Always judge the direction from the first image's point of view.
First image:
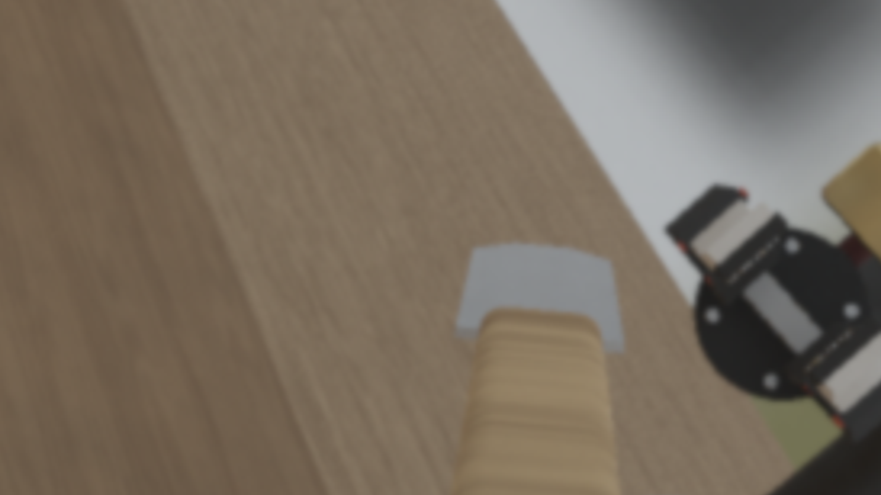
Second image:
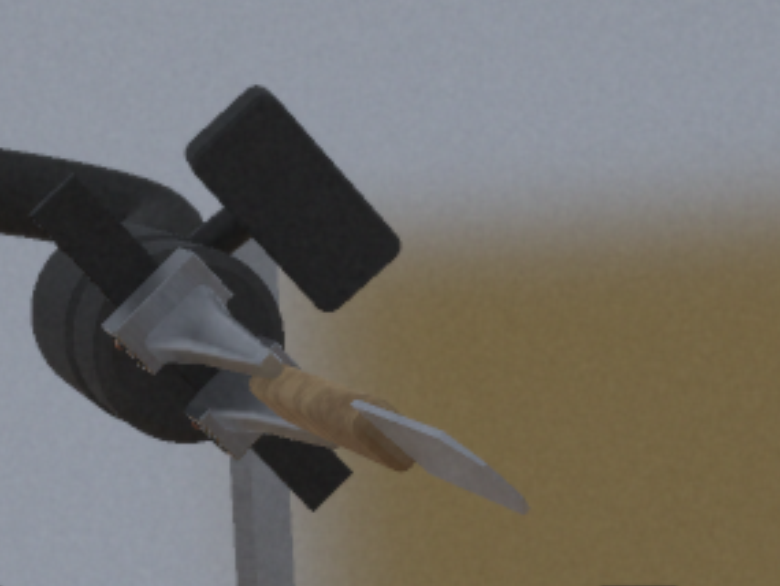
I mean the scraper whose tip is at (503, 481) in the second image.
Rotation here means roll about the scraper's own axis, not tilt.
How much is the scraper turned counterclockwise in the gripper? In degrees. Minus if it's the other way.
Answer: -6
